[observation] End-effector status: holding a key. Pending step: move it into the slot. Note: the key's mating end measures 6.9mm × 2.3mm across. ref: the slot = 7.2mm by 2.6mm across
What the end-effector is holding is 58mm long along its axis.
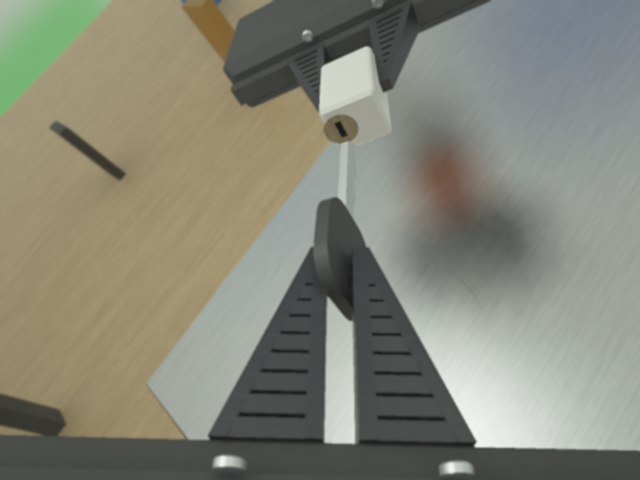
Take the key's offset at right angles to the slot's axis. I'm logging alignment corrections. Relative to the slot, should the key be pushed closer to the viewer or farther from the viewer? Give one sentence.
It should be pushed farther from the viewer.
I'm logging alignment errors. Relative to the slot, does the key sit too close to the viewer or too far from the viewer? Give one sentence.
It sits too close to the viewer.
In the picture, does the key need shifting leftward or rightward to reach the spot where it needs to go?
It needs shifting leftward.
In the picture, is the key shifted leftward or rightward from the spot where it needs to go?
It's shifted rightward.
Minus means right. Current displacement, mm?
-3 mm
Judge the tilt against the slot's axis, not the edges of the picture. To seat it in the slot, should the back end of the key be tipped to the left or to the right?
right
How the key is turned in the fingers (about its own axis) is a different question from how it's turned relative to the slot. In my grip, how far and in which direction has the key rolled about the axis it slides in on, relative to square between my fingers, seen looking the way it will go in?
25° counterclockwise
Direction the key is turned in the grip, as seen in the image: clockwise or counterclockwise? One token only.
counterclockwise
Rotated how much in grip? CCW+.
+25°
